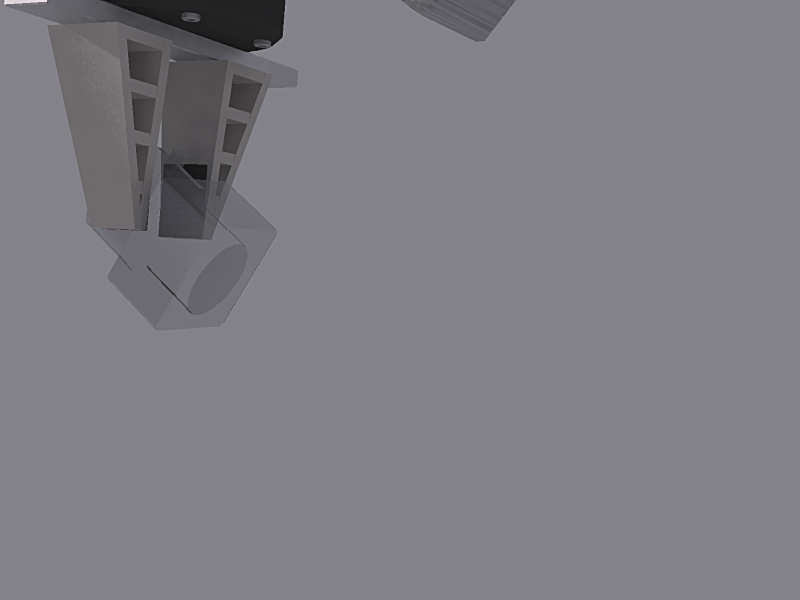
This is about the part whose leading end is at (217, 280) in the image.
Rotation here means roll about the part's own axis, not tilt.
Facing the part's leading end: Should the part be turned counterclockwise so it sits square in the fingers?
no
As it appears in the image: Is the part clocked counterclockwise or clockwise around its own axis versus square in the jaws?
counterclockwise
